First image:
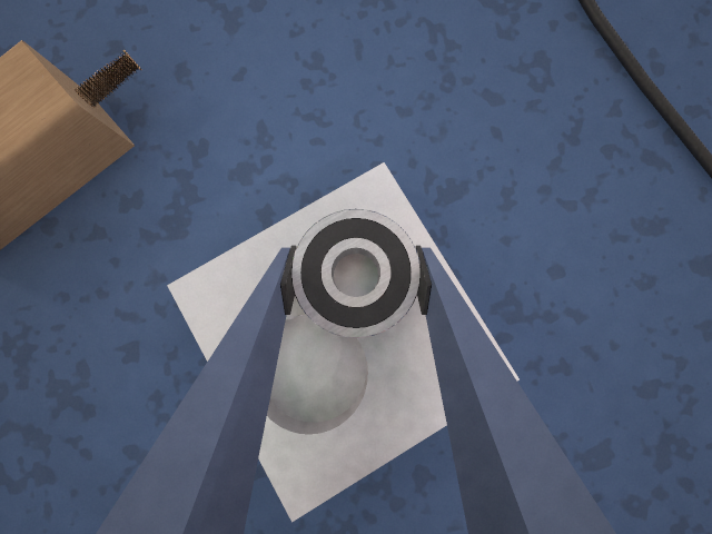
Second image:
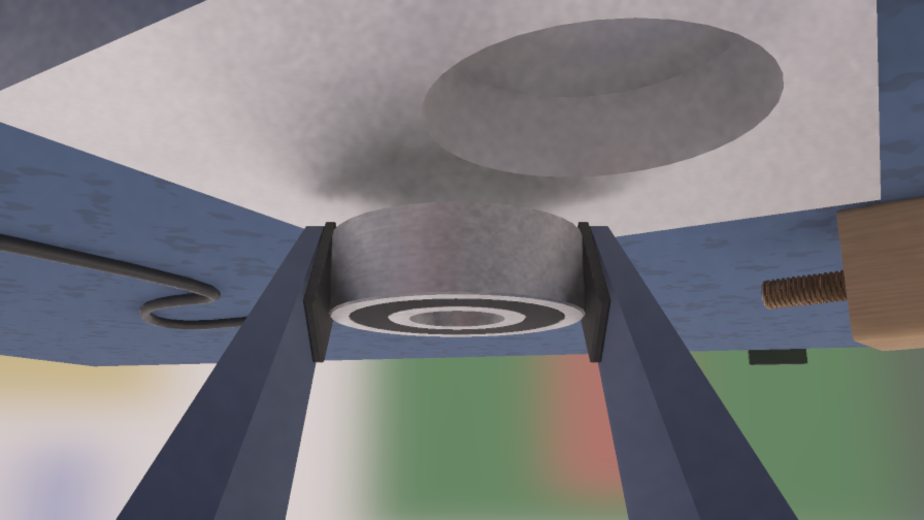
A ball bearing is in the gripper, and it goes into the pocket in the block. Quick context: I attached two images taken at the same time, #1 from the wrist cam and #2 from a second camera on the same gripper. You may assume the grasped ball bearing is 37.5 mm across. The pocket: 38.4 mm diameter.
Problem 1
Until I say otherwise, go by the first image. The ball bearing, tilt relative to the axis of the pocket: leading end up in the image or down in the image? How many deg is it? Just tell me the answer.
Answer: Up, 1°
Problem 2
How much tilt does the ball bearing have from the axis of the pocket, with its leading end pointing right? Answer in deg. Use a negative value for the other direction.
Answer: 0
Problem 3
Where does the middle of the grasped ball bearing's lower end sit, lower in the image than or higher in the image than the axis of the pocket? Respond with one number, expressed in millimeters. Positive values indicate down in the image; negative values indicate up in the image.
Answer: -31.6
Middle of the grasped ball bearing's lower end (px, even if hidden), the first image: (356, 275)
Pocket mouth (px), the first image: (309, 373)
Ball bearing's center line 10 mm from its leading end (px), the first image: (355, 272)
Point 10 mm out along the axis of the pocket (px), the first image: (305, 379)
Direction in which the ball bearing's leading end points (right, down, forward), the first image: [0.00, 0.10, 0.99]
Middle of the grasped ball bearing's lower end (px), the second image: (457, 241)
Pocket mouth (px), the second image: (594, 116)
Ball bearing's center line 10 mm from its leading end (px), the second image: (457, 306)
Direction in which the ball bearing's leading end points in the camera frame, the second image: [0.00, -0.97, 0.24]
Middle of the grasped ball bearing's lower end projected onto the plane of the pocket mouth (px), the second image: (457, 205)
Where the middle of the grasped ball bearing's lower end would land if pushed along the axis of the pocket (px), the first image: (356, 277)
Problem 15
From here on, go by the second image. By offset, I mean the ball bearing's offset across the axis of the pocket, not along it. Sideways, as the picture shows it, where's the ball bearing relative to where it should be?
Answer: Too far left
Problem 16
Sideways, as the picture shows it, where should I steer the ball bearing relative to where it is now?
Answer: Further right
